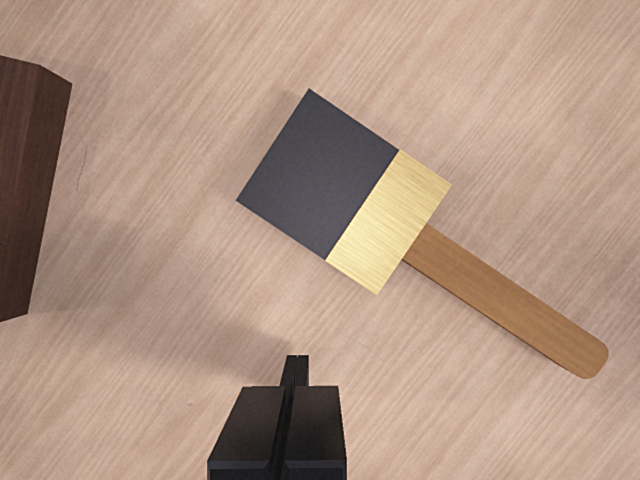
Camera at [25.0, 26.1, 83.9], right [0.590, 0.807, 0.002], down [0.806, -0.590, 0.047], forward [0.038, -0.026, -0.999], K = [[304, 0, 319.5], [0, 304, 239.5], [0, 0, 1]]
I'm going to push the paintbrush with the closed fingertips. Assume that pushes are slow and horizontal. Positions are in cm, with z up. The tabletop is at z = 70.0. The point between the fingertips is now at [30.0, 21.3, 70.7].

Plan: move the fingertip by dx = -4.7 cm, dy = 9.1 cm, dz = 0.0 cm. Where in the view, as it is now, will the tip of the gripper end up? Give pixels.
[403, 170]

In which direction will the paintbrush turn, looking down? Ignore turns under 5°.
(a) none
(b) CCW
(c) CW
c
